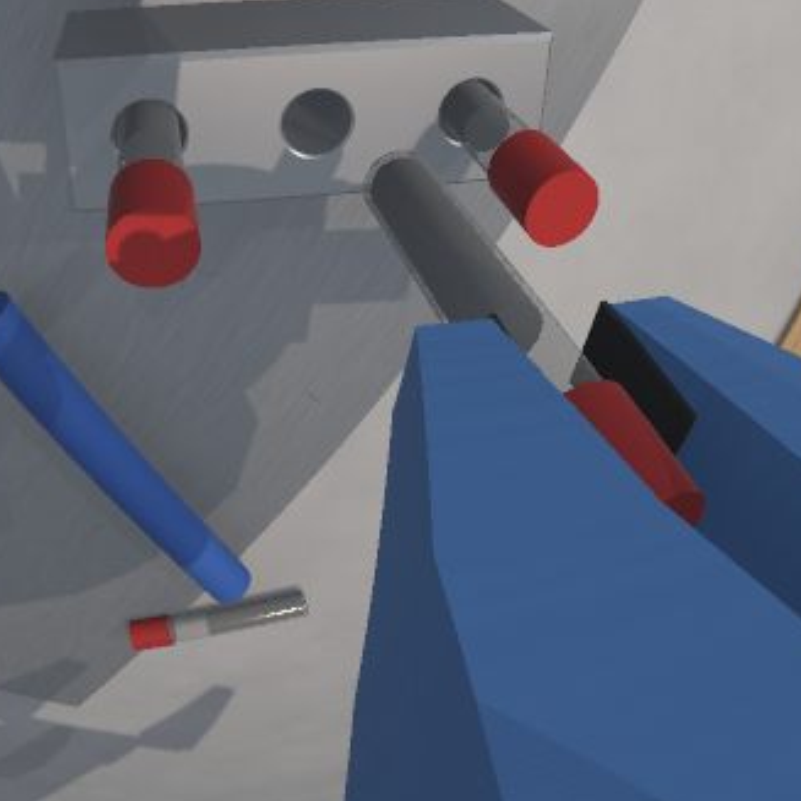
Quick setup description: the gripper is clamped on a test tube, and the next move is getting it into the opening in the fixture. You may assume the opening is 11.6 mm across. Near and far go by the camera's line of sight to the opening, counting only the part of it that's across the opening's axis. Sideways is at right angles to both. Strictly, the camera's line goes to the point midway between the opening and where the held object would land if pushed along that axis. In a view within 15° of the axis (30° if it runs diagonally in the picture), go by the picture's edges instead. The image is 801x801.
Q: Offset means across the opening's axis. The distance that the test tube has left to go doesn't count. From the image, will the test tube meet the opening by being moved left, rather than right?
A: Yes
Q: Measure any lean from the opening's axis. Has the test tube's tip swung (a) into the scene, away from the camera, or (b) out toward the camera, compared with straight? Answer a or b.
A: b
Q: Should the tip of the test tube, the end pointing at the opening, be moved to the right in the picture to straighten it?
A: Yes
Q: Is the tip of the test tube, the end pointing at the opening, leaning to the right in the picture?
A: No
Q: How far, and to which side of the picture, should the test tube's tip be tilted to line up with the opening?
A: 2.7° to the right
